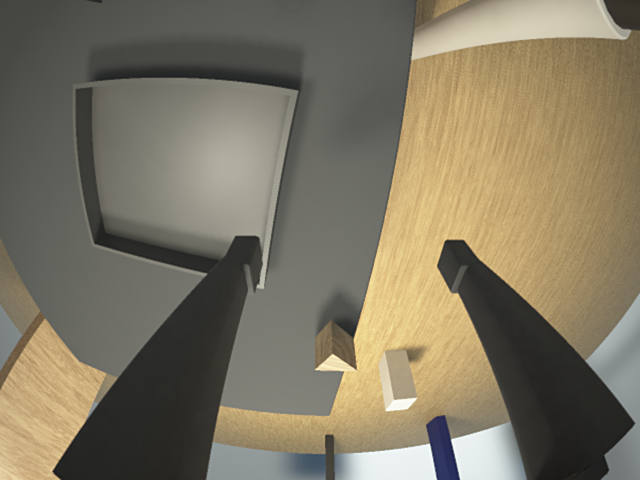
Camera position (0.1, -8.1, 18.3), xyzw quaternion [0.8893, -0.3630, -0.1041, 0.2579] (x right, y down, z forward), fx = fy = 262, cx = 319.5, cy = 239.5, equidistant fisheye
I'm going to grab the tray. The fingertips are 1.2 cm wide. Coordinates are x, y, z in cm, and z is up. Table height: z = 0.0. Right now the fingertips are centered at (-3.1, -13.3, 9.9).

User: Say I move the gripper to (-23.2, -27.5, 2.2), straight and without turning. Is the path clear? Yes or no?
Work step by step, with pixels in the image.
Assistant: Path of the gripper's tip: (355, 252) to (295, 374)
Height above the table: 9.9 cm to 2.2 cm
After 18.5 cm, a finger hits the triangular block at (340, 359).
Answer: No

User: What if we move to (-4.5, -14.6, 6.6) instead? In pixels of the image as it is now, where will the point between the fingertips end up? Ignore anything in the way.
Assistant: (343, 246)

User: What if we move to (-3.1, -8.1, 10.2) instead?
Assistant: (250, 164)

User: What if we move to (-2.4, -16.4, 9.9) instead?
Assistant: (409, 284)

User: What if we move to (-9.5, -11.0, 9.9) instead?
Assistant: (220, 300)
